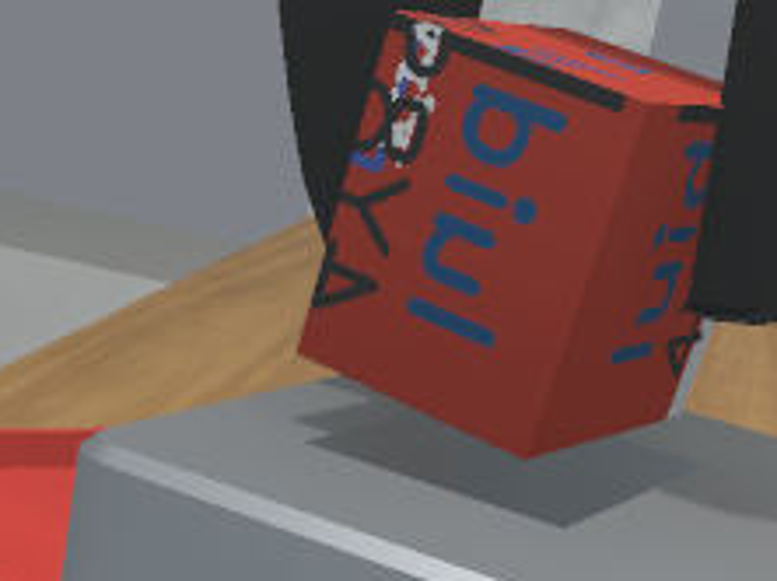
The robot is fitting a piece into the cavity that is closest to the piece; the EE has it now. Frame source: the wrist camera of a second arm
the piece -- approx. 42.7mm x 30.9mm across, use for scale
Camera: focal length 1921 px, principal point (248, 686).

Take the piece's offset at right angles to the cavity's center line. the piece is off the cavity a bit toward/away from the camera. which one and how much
away, 6.1 mm

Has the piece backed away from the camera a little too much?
Yes

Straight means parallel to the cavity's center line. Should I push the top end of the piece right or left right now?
Left

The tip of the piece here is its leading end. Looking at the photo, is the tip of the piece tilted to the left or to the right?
To the left.

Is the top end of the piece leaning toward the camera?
Yes

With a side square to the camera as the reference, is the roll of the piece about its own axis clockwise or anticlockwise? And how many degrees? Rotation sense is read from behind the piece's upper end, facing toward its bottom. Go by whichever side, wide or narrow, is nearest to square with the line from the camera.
Clockwise, 24°
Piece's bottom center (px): (496, 386)
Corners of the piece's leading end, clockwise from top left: (295, 353), (473, 325), (679, 416), (524, 461)
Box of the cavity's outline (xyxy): [303, 394, 706, 529]
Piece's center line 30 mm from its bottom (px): (579, 138)
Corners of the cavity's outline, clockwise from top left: (303, 442), (475, 394), (706, 465), (563, 529)
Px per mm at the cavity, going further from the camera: 2.1
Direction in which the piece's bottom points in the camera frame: [-0.26, 0.87, 0.43]
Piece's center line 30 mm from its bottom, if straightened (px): (552, 130)
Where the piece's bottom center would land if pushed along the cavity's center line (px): (485, 435)
